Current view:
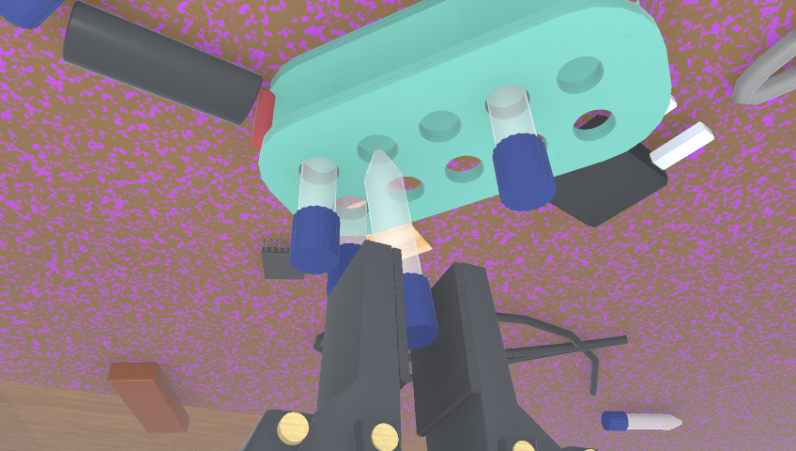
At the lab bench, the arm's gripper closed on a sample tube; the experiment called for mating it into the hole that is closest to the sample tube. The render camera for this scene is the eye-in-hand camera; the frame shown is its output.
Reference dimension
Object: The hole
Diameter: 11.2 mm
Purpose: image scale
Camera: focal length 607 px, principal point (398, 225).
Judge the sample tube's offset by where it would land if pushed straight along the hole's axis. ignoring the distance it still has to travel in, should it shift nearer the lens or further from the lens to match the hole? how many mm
further from the lens, 0.7 mm
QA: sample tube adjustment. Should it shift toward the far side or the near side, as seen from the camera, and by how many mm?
Far side, 0.7 mm
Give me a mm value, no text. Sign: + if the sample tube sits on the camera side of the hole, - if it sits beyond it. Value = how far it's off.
0.7
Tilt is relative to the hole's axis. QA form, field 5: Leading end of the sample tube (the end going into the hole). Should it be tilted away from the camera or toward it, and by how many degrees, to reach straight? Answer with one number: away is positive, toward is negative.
3°
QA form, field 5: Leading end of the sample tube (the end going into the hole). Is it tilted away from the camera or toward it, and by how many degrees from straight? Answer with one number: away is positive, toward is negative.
-3°
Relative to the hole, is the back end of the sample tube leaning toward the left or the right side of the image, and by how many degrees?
Toward the right side, 6 degrees
